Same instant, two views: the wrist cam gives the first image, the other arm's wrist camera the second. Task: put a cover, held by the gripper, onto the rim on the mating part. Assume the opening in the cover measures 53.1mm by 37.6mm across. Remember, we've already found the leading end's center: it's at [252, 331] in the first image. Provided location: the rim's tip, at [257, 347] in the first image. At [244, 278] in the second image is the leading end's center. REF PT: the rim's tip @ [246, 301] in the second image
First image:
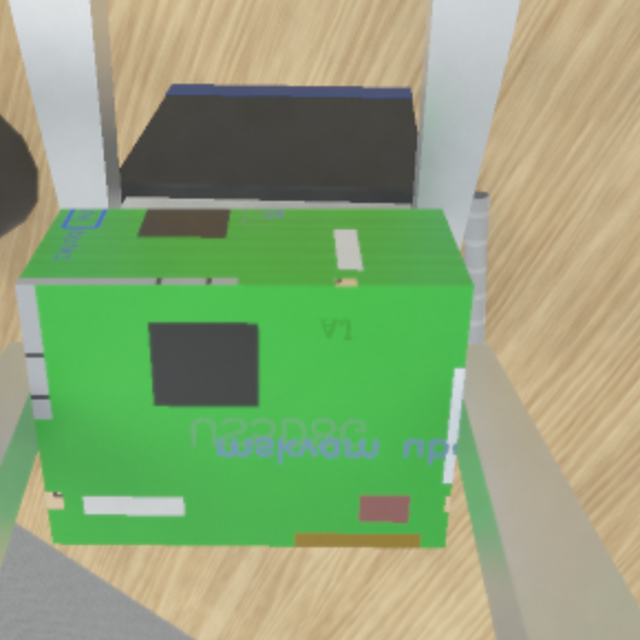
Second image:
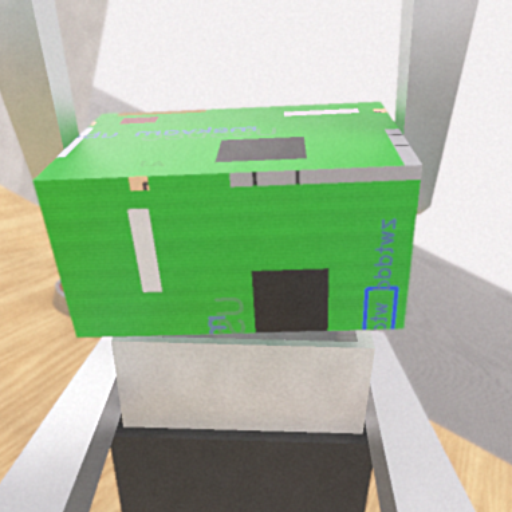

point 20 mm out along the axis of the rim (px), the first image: [245, 411]
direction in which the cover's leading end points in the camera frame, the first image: [0.02, -0.49, 0.87]
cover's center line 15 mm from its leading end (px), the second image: [238, 206]
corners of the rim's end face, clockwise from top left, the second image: [146, 264], [354, 269], [375, 348], [110, 341]
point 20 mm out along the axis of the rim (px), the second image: [247, 214]
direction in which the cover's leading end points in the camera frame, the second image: [0.05, 0.81, 0.58]
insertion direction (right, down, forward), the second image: [-0.02, 0.84, 0.55]
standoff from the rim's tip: 9.7 mm
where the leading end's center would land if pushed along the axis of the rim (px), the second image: [244, 320]
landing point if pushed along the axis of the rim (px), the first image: [257, 303]

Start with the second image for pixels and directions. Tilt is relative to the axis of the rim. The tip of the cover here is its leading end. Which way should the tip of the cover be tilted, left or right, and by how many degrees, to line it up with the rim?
Left, 3.8 degrees

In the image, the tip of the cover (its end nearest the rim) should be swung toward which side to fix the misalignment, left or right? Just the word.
left

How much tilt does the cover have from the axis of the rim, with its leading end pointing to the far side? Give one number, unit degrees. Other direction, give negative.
2.0

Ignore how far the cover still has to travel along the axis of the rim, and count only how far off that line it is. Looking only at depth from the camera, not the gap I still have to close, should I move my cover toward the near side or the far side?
Toward the far side.

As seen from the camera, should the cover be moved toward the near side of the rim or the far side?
far
